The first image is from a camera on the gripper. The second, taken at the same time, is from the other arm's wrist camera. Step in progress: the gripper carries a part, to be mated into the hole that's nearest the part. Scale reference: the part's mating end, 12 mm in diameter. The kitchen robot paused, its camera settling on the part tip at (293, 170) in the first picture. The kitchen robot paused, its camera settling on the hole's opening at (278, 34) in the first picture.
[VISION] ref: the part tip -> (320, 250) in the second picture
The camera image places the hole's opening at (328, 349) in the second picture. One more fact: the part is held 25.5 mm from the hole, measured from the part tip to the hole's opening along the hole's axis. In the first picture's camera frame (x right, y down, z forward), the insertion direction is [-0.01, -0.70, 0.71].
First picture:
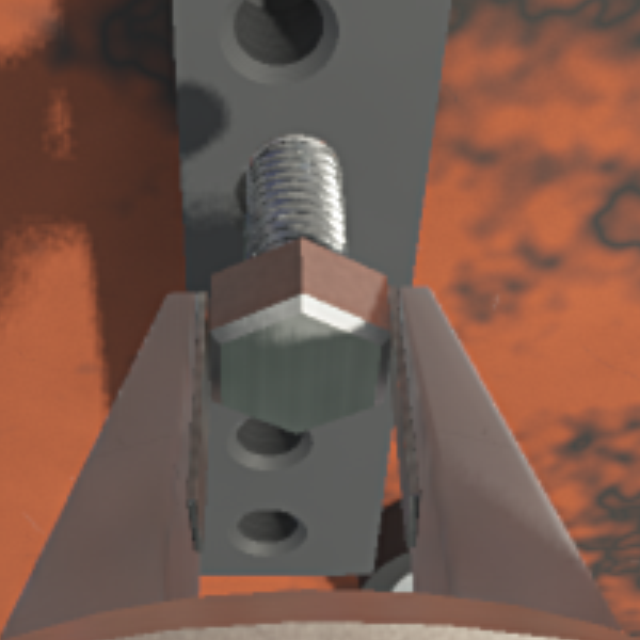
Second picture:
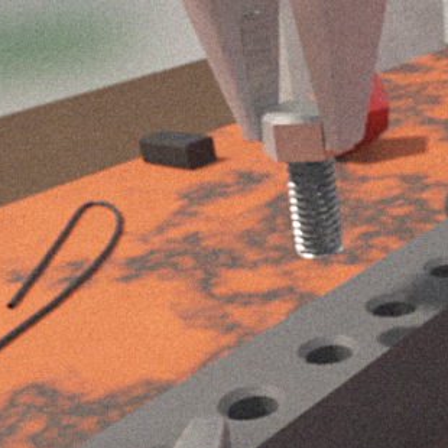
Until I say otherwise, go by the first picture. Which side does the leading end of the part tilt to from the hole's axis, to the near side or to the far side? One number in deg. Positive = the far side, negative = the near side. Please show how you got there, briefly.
If it were straight, the part would be seen about 38° from end-on
It's seen about 38° from end-on
Its back end leans 38 - 38 = 0°
Answer: 0
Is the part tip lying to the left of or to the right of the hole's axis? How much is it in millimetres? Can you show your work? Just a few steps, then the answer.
Leading end at (293, 170), hole at (278, 34)
Gap along the axis ≈ 25.5 mm
Pushed straight in, it lands at (288, 59)
Its miss has a component of 8.0 px right
Scale that way ≈ 7.2 px/mm
Offset = 8.0 / 7.2 = 1.1 mm
Answer: 1.1 mm right
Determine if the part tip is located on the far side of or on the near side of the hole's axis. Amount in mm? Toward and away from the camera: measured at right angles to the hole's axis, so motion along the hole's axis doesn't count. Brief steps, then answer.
The first picture: leading end at (293, 170), hole at (278, 34)
The second picture: leading end at (320, 250), hole at (328, 349)
Let g be the gap along the axis, d the offset away from the first picture's camera, and s the offset to the right in the first picture
s ≈ 1.1 mm
In the first picture it looks 16.6 mm out along the axis: 0.52 g + 0.86 d - 0.01 s = 16.6
In the second picture it looks 24.4 mm out along the axis: 0.89 g + 0.35 d + 0.29 s = 24.4
Solving: g = 25.5 mm, d = 3.9 mm
Answer: 3.9 mm to the far side
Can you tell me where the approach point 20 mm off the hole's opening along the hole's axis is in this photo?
(282, 118)
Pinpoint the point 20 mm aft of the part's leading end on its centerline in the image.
(296, 280)
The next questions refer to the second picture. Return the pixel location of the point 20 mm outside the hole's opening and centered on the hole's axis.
(317, 277)
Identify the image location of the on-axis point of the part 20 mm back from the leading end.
(310, 170)
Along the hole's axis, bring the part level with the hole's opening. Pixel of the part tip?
(333, 341)
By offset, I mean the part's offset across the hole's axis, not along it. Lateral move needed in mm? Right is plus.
-1.6 mm
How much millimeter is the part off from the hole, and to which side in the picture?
1.6 mm to the right
